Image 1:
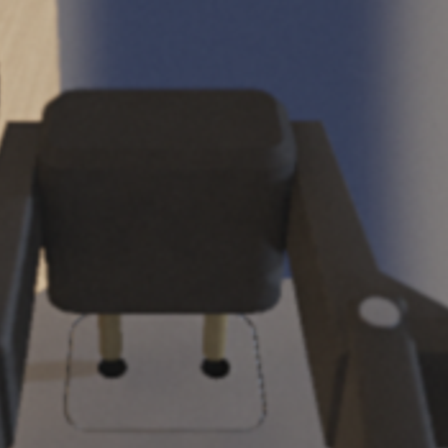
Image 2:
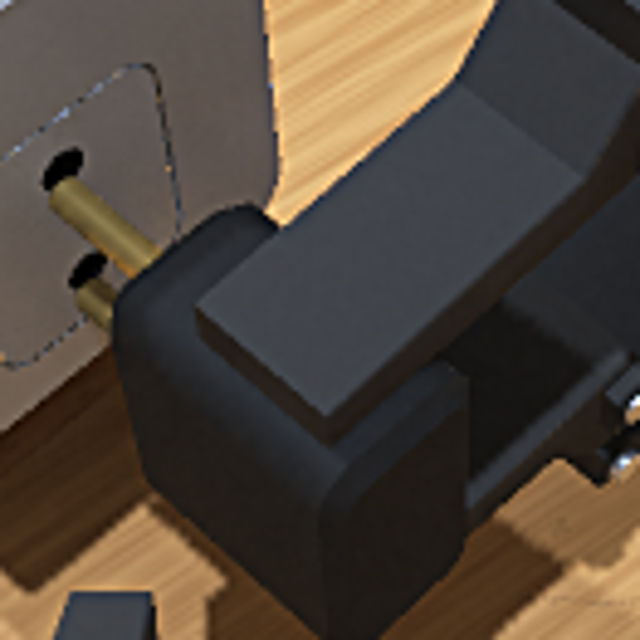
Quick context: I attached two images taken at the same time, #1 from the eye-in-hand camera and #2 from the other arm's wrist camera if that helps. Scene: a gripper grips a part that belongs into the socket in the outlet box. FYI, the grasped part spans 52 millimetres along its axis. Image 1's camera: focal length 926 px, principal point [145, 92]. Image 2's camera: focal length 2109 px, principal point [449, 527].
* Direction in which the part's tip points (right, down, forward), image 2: [-0.72, -0.62, 0.31]
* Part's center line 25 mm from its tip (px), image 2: [229, 377]
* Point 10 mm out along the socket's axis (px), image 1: [164, 328]

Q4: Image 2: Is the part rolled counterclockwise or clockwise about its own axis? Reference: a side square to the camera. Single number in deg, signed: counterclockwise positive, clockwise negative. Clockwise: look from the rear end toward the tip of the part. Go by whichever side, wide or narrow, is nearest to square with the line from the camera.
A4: -20
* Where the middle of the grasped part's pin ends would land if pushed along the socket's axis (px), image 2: [64, 233]

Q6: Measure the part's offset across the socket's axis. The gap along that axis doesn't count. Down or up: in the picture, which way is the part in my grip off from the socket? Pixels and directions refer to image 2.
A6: down

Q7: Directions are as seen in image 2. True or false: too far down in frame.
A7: True
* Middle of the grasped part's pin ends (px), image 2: [74, 242]
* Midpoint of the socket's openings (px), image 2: [76, 222]
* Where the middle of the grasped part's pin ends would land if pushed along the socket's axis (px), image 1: [162, 359]
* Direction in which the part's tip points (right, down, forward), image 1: [0.00, 0.85, 0.53]
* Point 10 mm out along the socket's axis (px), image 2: [136, 274]
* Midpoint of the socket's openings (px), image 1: [164, 367]
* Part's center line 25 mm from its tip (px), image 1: [163, 250]
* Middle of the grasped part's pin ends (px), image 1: [162, 352]
